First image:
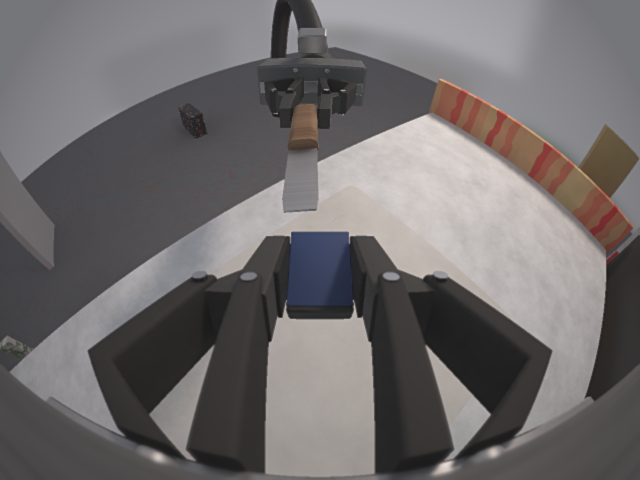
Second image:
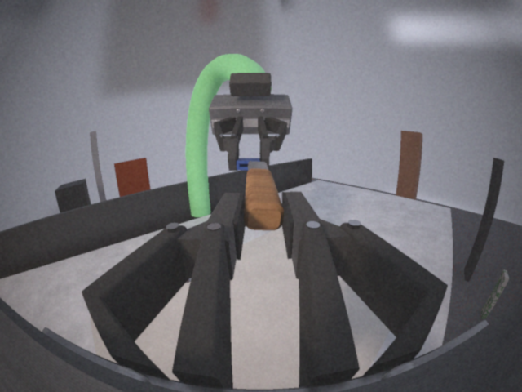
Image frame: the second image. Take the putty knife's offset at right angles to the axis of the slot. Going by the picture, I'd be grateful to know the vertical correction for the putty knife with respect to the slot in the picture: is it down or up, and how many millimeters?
Down, 5.2 mm

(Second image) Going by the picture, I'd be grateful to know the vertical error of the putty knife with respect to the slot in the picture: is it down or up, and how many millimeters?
Up, 5.2 mm

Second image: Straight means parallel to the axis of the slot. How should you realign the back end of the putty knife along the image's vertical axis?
Tilt it up

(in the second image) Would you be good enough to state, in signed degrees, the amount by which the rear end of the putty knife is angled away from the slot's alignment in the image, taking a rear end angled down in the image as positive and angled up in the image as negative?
+5.9°

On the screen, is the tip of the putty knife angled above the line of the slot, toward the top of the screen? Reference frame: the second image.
Yes

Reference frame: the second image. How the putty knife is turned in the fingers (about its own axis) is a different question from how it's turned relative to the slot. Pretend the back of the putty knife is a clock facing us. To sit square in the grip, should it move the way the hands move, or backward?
It should move backward, 5.4°.

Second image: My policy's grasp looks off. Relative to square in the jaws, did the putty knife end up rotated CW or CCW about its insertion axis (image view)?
CW

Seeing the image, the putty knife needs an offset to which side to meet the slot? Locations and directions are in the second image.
The left
